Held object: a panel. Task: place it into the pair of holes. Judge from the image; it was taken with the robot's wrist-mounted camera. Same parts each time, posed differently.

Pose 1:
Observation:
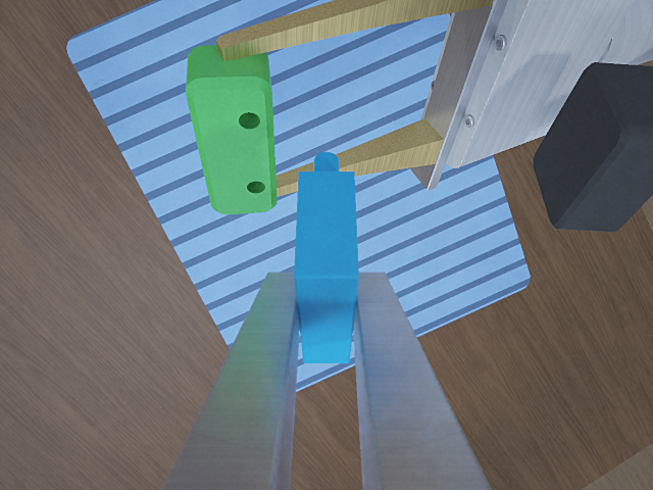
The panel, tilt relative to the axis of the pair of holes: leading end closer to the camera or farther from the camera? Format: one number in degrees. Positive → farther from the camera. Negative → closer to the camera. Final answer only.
0.7
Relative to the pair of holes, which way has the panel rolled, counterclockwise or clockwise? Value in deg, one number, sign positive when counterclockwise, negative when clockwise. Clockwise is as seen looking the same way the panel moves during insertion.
3.1
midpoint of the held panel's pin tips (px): (326, 198)
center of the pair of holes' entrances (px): (253, 156)

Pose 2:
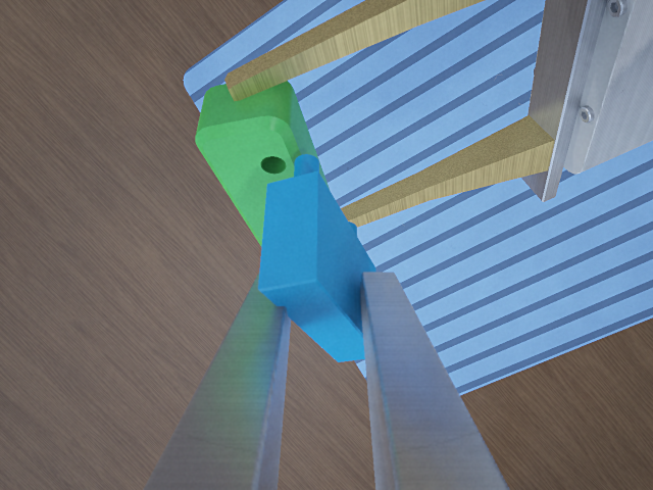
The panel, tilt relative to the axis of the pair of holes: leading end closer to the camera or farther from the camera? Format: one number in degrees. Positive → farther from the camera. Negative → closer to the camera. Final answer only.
-1.1
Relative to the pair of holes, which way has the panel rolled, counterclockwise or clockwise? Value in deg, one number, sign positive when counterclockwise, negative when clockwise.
7.5
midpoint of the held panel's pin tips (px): (328, 196)
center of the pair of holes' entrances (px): (290, 201)

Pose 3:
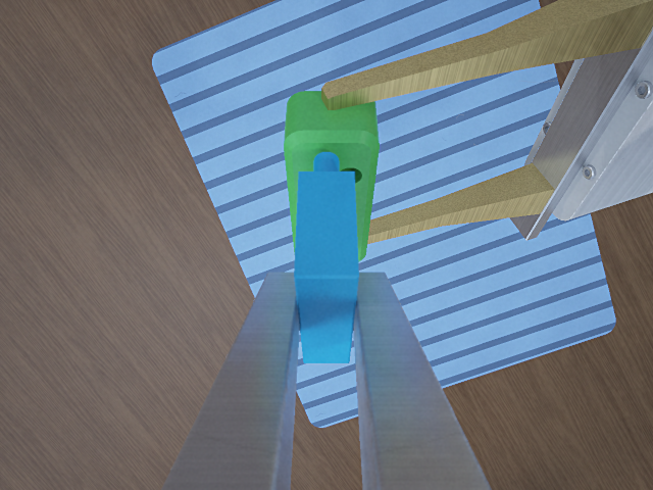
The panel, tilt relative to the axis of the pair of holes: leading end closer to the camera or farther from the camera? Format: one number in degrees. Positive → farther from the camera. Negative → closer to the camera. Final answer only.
0.0
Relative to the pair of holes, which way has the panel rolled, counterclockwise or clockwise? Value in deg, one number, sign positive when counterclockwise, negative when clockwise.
0.0
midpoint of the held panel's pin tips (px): (326, 198)
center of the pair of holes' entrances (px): (347, 211)

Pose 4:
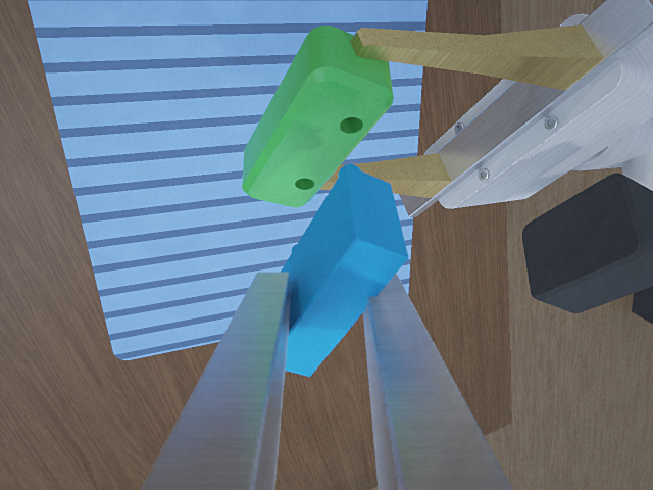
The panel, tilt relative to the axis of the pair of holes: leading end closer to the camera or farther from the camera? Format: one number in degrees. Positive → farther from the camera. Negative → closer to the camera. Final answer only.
20.9
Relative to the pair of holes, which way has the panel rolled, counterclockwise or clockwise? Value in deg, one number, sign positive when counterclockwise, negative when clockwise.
-0.8
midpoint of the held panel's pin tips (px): (324, 213)
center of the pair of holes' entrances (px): (326, 157)

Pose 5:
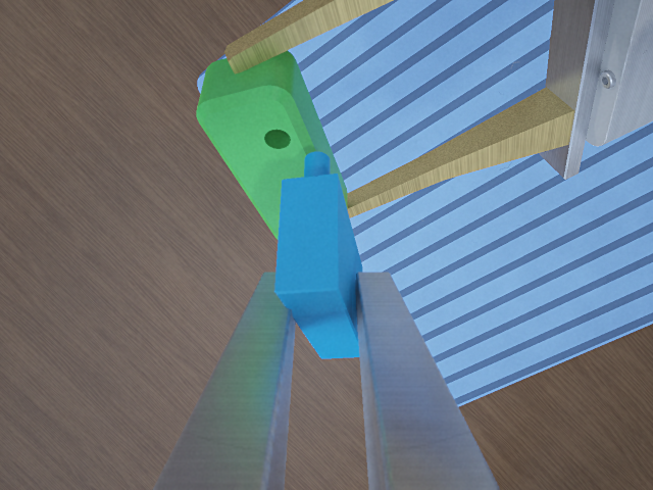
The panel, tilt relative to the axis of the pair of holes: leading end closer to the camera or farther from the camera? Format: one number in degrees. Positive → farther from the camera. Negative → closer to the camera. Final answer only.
-5.2
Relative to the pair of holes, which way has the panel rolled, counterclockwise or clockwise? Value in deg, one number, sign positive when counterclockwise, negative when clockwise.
-6.0
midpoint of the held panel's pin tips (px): (328, 193)
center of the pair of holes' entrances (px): (297, 179)

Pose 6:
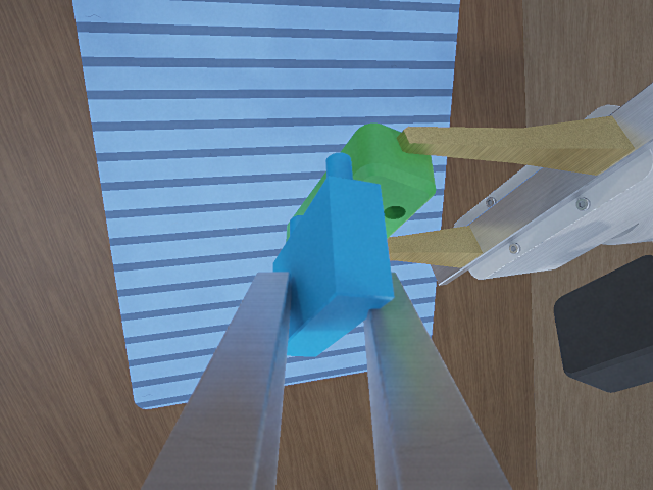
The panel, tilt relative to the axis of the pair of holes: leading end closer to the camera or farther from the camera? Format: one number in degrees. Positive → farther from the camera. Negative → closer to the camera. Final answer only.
-6.2
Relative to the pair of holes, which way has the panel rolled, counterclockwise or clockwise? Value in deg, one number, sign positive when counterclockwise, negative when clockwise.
5.8
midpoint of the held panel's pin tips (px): (317, 192)
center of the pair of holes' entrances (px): (368, 238)

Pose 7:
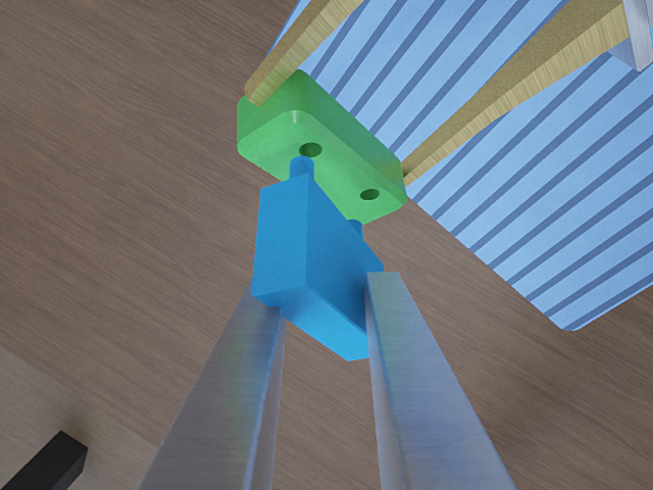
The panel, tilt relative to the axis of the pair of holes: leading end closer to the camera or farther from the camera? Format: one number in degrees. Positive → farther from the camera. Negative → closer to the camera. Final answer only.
4.3
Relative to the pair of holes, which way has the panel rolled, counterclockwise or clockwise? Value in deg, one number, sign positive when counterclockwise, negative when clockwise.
-10.7
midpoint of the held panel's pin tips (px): (329, 195)
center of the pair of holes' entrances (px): (342, 174)

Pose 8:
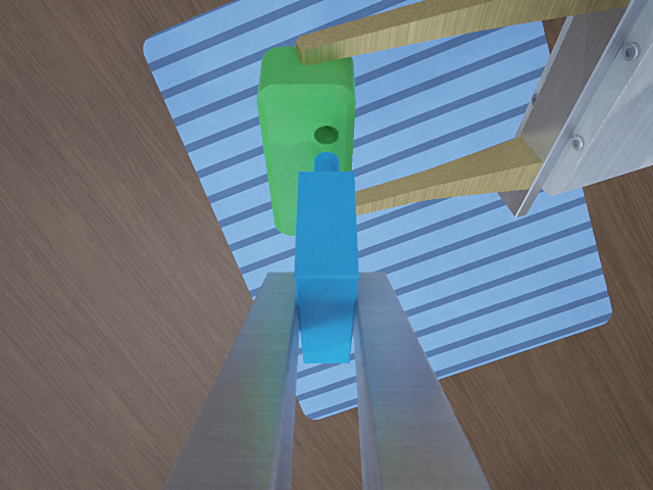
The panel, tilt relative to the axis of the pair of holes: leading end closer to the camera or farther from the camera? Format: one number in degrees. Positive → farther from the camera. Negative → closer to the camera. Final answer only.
0.0
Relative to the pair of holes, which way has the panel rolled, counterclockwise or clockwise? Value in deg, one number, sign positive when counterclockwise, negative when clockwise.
0.0
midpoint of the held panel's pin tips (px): (326, 198)
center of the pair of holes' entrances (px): (326, 175)
